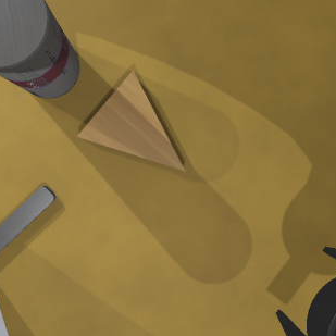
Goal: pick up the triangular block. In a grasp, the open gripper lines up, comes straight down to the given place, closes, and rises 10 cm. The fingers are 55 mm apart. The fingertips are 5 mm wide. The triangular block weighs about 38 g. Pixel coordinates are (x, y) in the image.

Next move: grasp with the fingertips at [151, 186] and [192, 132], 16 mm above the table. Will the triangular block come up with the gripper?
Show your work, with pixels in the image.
Way in: clear.
The fingers overlap it by 5 mm from their tips.
Width at the pads: 13 mm
Once gripped, the pads press on it about 25° from head-on.
Weight: about 38 g
Center of mass: [131, 126], 42 mm horizontally from the middle of where it's gripped
The pads can hold that.
Answer: Yes.
